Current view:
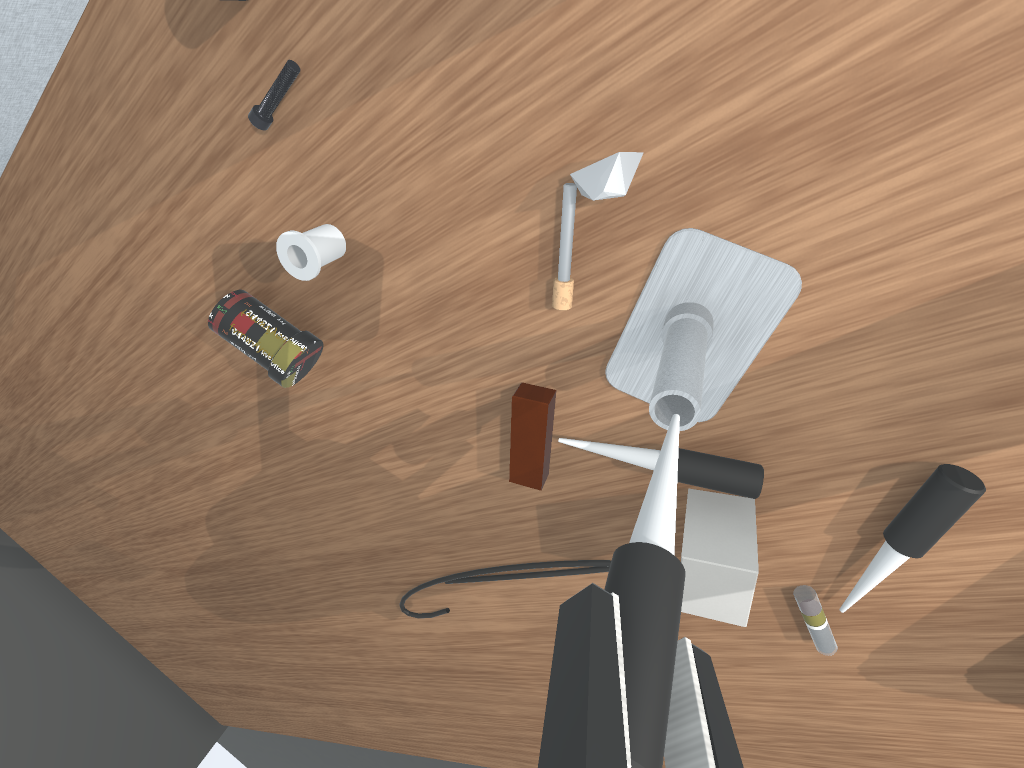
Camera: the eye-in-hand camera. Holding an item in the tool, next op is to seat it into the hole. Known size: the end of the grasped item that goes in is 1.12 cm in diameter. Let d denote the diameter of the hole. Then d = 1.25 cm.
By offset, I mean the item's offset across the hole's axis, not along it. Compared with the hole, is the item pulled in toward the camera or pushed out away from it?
Pulled in

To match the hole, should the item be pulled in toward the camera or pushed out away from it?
Pushed out

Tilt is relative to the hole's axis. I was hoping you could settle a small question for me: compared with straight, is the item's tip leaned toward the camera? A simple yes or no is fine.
Yes

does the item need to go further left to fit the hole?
yes

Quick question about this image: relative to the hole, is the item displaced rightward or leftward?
It's displaced rightward.

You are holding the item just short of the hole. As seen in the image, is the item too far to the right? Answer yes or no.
Yes
